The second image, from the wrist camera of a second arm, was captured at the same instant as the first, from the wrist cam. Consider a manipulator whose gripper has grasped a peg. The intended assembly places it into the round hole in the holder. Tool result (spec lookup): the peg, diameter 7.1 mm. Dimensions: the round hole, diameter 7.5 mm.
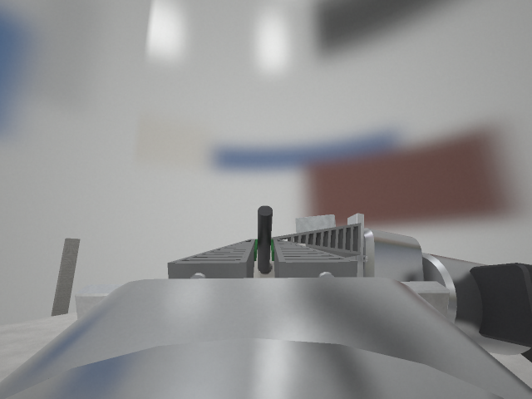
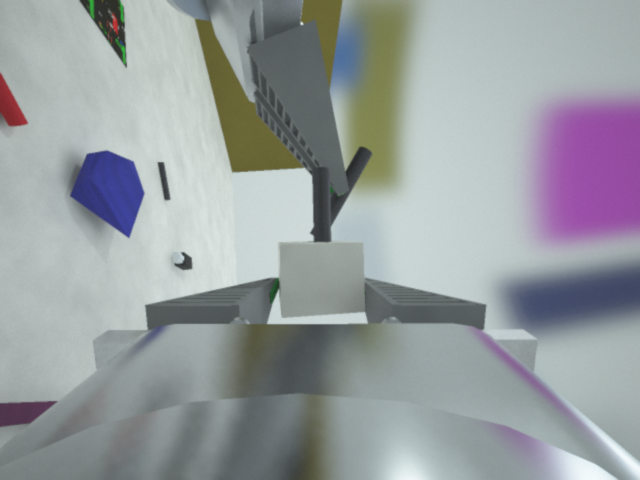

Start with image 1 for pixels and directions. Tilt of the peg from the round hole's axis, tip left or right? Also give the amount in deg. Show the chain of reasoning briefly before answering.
Tip at [263, 267]
30 mm back along its center line: [264, 233]
If it were straight, that would be at [263, 264]
The difference has a component of 0.7 px right
At about 2.01 px/mm, that's 0.7 / 2.01 = 0.3 mm
Its tail end leans asin(0.3 / 30) = 1° that way, so its tip points left
So: 1° left
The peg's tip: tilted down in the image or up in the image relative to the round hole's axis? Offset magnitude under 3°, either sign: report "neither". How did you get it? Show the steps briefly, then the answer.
Tip at [263, 267]
30 mm back along its center line: [264, 233]
If it were straight, that would be at [263, 264]
The difference has a component of 31.8 px up in the image
At about 2.04 px/mm, that's 31.8 / 2.04 = 15.6 mm
Its tail end leans asin(15.6 / 30) = 31° that way, so its tip points down in the image
So: Down
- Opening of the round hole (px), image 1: [265, 267]
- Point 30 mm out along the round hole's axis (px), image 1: [266, 264]
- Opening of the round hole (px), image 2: [316, 241]
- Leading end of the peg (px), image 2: [316, 237]
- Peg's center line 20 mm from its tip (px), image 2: [337, 199]
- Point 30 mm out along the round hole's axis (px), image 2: [315, 175]
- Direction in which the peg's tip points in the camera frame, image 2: [-0.49, 0.87, -0.06]
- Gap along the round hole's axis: 2.0 mm
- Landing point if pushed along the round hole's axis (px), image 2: [316, 241]
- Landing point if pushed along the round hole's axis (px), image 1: [263, 267]
